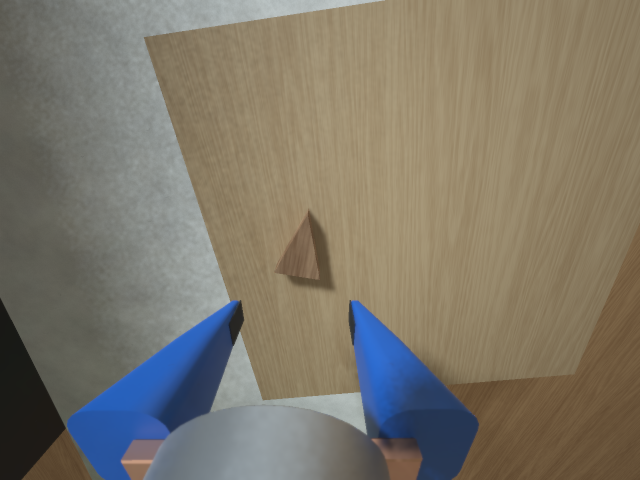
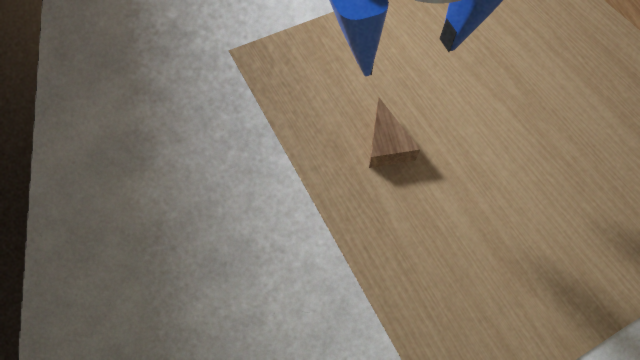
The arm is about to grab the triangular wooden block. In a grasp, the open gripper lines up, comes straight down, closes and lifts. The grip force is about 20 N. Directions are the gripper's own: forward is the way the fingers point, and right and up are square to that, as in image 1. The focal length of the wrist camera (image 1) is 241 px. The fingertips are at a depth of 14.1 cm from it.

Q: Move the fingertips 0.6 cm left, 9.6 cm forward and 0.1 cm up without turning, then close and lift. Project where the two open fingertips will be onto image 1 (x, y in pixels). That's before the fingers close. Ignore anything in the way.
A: (265, 242) and (330, 242)

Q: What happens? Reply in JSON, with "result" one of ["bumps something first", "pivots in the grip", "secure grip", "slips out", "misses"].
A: {"result": "secure grip"}

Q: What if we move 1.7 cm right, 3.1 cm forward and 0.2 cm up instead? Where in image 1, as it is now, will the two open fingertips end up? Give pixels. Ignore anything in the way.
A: (279, 277) and (367, 277)

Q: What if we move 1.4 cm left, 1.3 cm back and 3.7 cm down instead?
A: (220, 374) and (324, 373)

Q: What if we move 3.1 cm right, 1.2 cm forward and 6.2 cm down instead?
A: (301, 366) and (385, 366)

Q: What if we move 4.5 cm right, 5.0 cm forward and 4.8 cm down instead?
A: (319, 316) and (391, 315)
